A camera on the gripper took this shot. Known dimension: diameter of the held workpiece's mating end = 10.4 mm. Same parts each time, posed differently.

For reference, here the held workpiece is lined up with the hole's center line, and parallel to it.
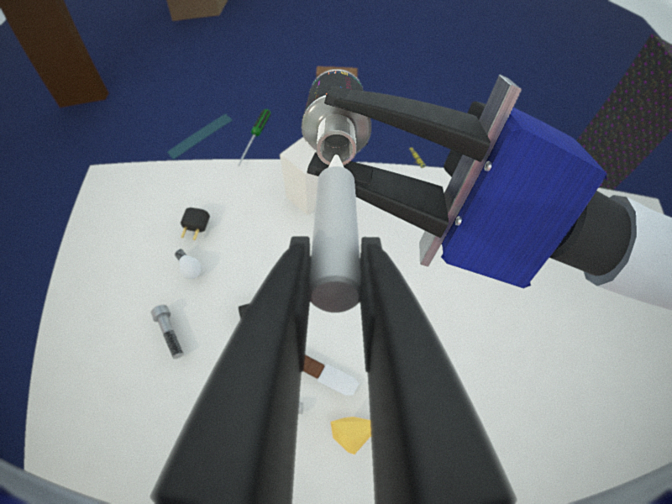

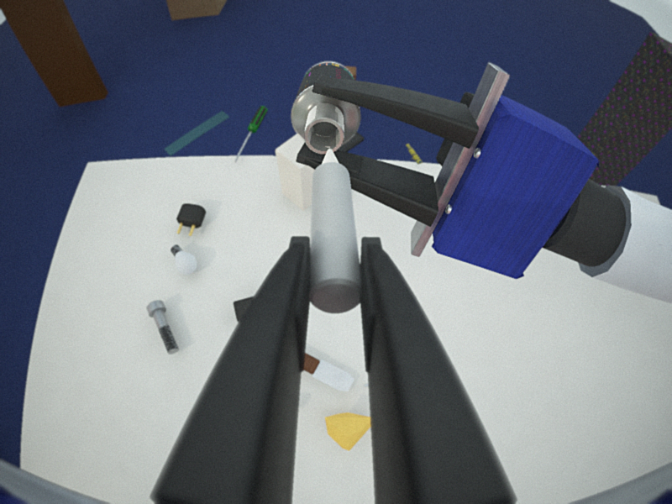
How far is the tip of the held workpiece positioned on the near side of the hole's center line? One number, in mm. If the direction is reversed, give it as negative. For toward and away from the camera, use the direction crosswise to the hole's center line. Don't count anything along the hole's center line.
-1.8
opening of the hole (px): (324, 136)
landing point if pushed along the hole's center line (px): (330, 140)

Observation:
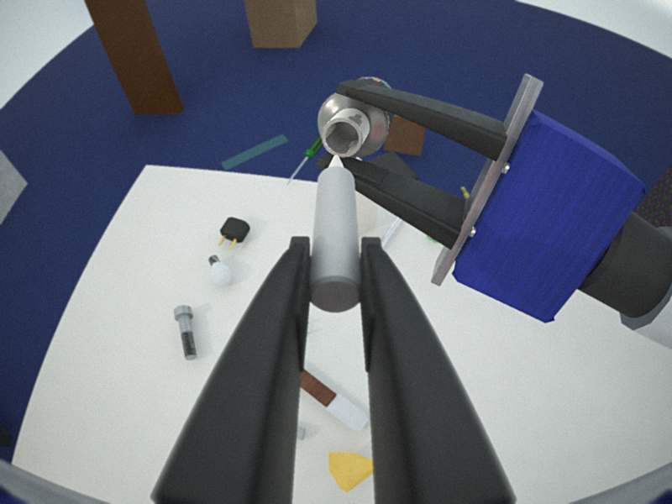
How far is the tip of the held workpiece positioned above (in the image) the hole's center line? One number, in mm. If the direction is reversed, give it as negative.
-7.9
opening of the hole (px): (341, 137)
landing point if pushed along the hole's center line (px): (338, 154)

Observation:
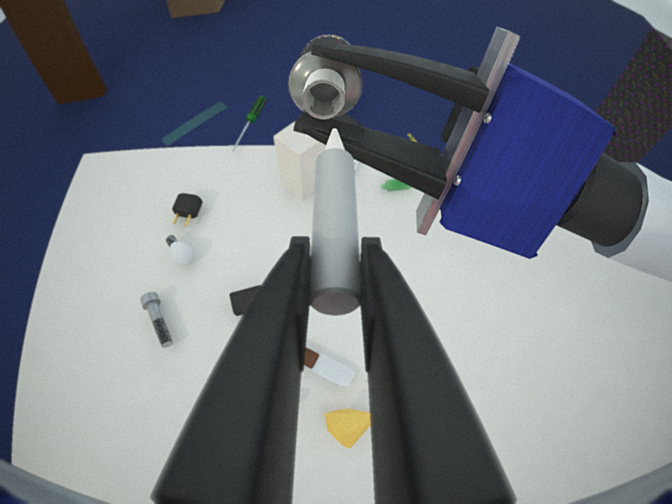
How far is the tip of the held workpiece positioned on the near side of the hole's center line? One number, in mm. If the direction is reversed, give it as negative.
-10.6
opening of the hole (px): (323, 99)
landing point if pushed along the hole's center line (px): (334, 123)

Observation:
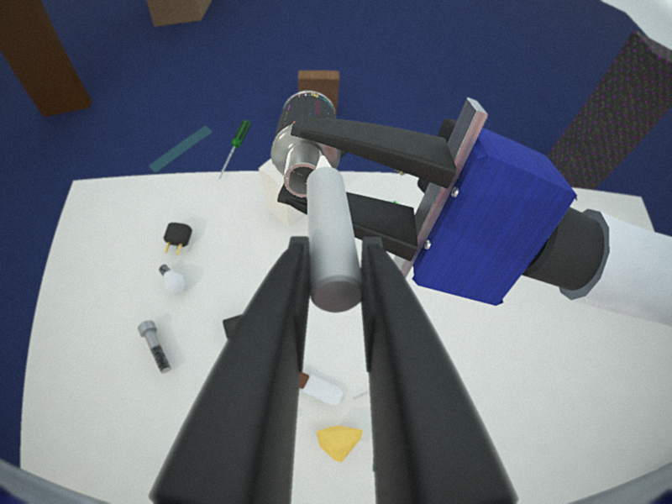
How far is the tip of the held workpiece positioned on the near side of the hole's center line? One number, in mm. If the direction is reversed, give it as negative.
13.9
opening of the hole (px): (303, 180)
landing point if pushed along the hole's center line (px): (322, 154)

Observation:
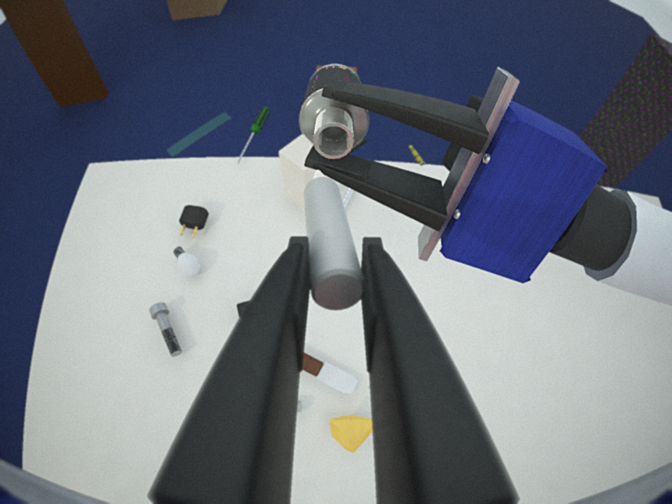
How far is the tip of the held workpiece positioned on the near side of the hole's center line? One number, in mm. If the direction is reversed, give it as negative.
-11.2
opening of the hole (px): (333, 141)
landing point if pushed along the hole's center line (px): (319, 162)

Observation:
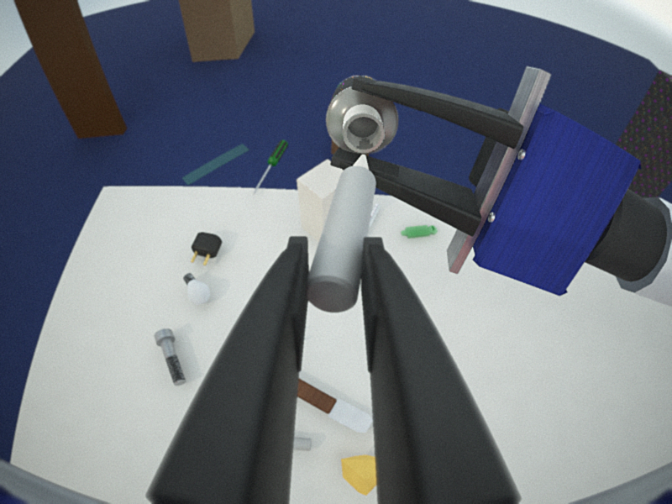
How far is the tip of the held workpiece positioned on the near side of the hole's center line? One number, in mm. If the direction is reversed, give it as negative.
-9.7
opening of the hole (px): (363, 133)
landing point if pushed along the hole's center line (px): (363, 154)
